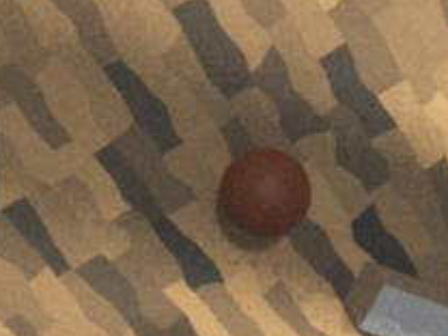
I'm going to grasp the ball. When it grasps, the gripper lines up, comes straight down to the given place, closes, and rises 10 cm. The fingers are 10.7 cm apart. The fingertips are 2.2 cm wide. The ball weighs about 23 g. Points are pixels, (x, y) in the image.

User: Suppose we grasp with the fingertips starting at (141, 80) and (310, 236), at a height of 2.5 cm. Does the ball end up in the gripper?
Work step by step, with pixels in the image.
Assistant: Way in: clear.
The fingers overlap it by 1.7 cm from their tips.
Width at the pads: 4.0 cm
Once gripped, the pads press on it about 10° from head-on.
Weight: about 23 g
Center of mass: (264, 192), 0.1 cm horizontally from the middle of where it's gripped
The pads can hold that.
Answer: Yes.
